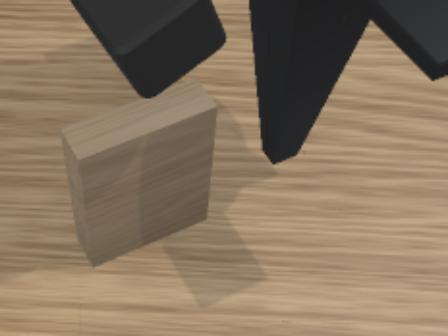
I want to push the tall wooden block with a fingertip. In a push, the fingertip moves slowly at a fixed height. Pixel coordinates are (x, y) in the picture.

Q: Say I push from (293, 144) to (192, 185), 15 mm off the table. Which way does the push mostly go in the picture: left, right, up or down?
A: left

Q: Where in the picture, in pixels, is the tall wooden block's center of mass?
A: (141, 178)

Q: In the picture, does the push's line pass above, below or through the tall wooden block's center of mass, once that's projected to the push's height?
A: Through it

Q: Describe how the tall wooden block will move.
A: It slides along with almost no turn.
